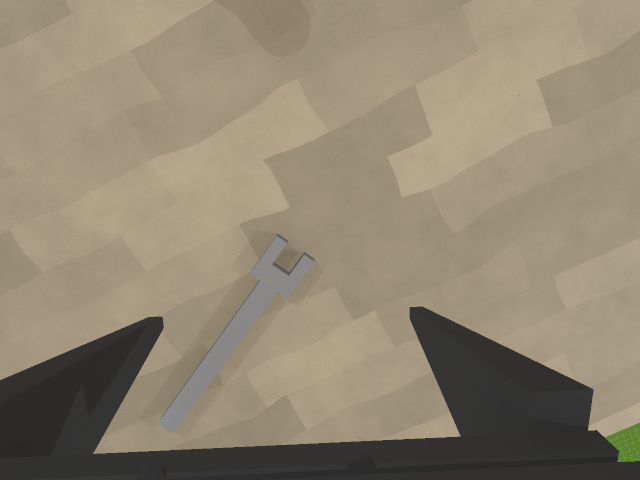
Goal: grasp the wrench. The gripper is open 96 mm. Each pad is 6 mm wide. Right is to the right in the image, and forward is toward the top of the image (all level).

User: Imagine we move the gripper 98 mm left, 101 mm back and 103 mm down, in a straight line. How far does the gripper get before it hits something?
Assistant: All the way

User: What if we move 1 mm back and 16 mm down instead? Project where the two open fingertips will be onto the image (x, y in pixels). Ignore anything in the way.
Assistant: (178, 307) and (400, 299)

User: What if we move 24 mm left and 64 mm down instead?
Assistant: (163, 273) and (336, 267)

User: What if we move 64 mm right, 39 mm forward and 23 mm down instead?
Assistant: (325, 212) and (545, 205)
